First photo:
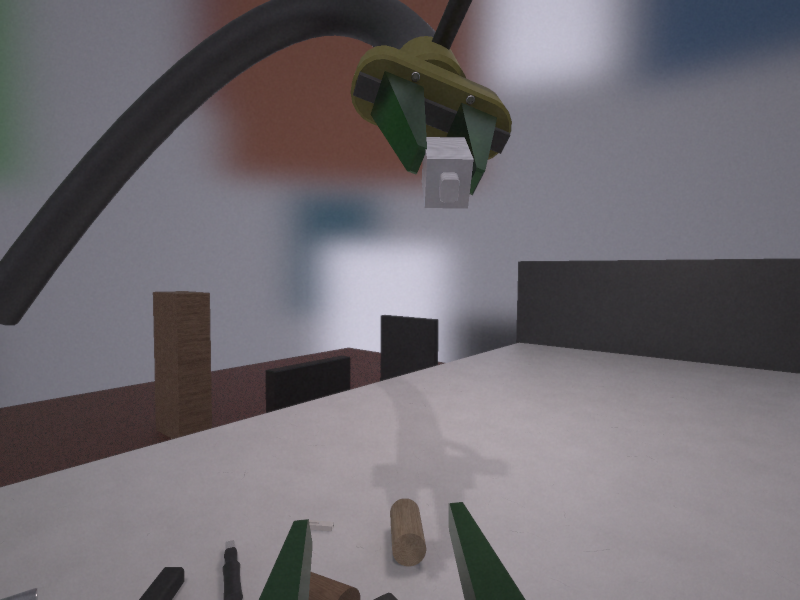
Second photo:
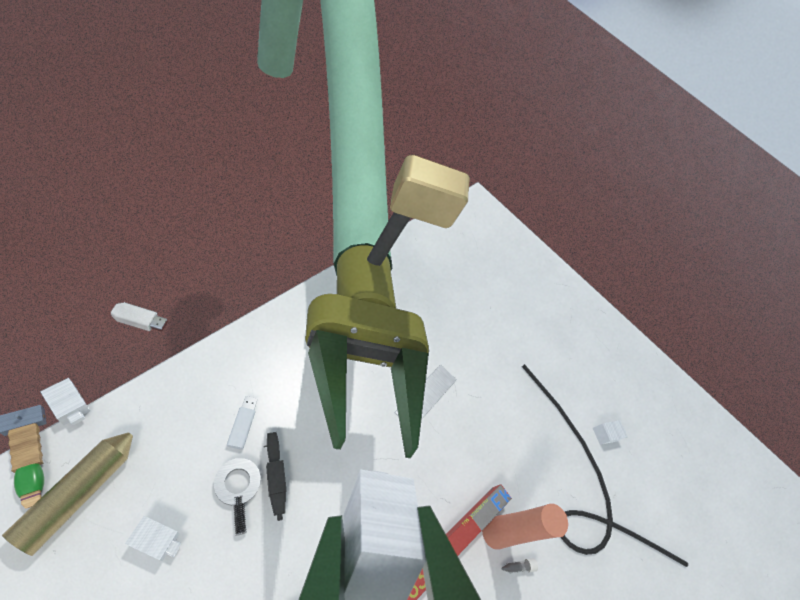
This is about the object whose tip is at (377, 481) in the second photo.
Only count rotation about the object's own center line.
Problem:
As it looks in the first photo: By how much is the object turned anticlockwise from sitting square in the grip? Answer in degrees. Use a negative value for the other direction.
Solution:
20
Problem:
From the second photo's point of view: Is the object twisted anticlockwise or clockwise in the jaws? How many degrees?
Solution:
20° clockwise
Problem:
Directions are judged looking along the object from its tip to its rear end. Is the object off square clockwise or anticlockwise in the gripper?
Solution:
anticlockwise
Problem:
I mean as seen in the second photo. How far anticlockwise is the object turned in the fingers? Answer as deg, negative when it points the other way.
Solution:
-20
